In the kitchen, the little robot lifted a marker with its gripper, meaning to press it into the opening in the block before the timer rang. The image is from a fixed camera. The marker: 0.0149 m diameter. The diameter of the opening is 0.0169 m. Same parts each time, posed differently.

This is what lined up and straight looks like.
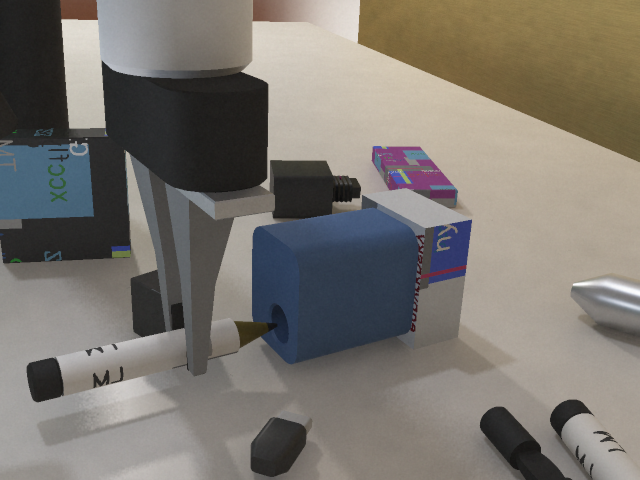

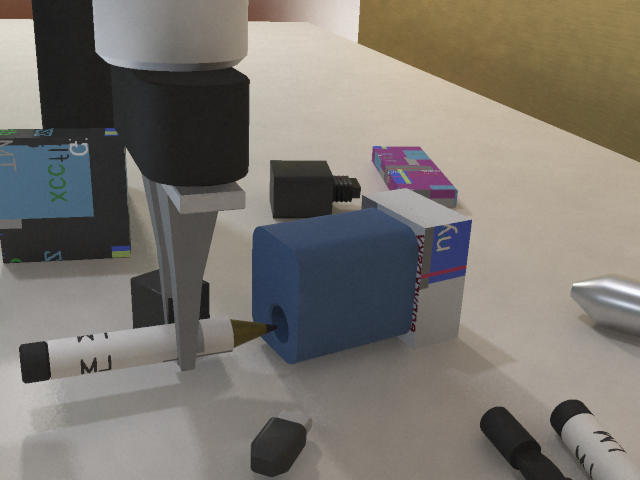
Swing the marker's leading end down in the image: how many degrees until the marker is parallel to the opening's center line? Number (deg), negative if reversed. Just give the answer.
-5
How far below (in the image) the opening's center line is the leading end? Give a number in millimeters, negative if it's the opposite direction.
0.8
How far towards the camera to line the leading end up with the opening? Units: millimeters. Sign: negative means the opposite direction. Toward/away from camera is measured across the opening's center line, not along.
-4.5
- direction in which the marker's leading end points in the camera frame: [0.93, -0.10, 0.36]

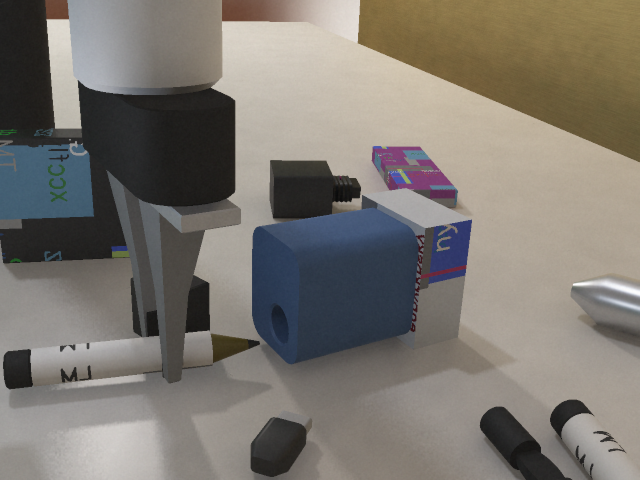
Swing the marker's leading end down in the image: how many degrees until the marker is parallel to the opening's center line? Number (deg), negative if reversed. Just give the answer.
-7
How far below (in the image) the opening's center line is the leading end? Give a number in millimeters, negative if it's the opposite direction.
5.7
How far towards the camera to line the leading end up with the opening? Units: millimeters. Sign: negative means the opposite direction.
3.2
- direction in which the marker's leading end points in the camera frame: [0.96, -0.07, 0.26]

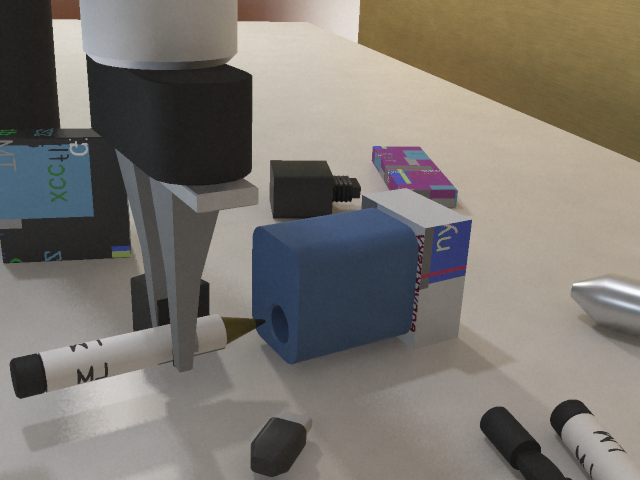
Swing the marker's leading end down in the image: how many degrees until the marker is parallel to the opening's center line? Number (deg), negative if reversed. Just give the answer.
0
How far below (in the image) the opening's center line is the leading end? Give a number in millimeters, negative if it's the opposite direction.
-2.8
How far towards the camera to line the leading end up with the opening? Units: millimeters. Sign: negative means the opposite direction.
-0.9
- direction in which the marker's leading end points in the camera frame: [0.86, -0.16, 0.48]

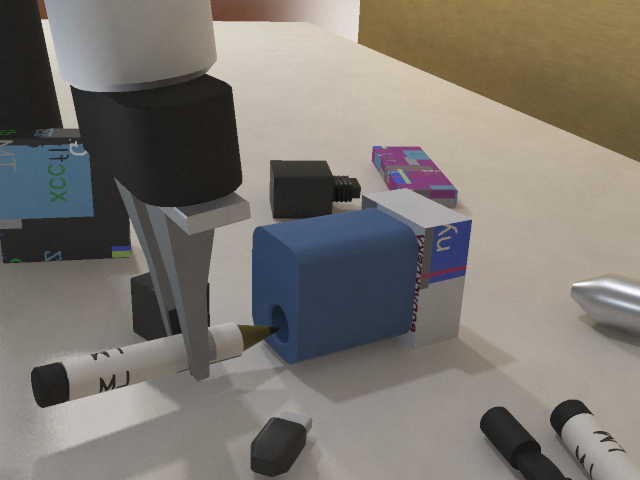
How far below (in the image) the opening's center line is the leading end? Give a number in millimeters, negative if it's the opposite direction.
1.7
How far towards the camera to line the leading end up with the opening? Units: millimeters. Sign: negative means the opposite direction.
0.9
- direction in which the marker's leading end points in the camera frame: [0.83, -0.15, 0.54]

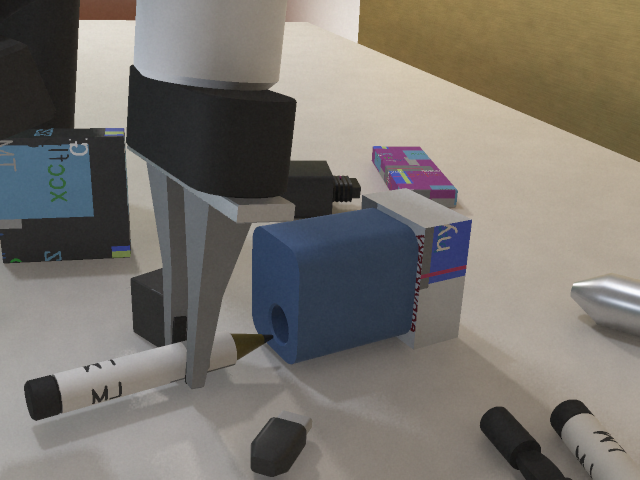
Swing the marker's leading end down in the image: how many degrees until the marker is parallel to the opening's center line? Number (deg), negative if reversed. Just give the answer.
1
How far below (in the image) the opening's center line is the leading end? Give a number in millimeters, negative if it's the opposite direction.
4.4
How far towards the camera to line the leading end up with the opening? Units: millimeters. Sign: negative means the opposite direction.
2.6
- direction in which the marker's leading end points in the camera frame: [0.84, -0.17, 0.51]

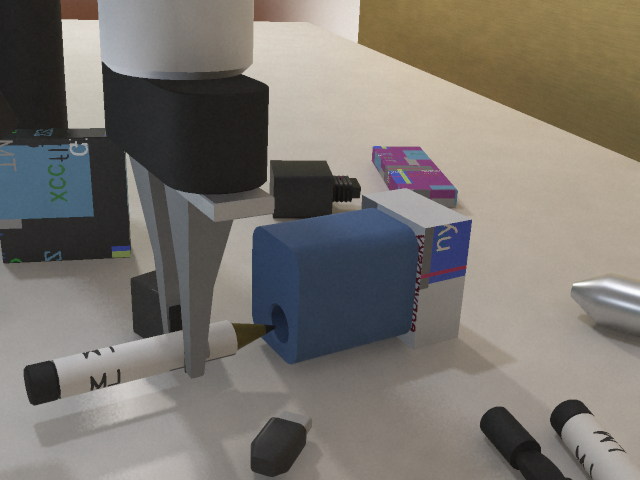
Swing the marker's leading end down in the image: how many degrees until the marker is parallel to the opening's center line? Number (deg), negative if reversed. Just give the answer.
0
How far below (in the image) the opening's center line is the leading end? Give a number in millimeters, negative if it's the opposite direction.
0.6
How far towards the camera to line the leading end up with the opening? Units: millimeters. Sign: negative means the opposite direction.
0.0
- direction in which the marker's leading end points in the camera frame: [0.86, -0.16, 0.48]

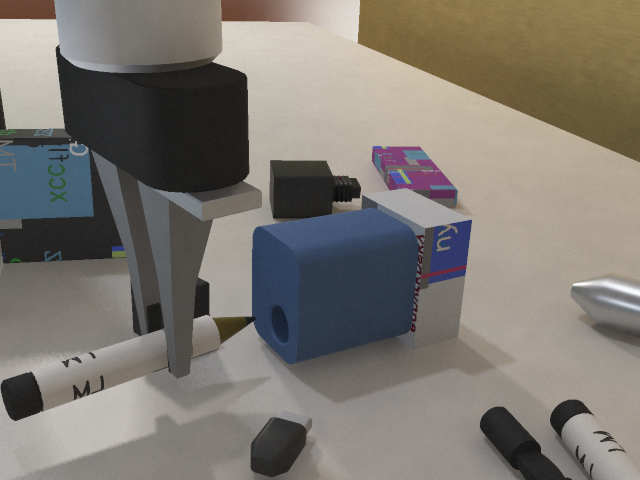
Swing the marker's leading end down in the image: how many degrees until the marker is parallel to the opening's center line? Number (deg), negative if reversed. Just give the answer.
5
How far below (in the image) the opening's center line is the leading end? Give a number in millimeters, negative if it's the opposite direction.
-5.0
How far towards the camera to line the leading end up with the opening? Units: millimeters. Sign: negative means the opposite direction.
-3.2
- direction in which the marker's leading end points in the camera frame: [0.80, -0.23, 0.55]
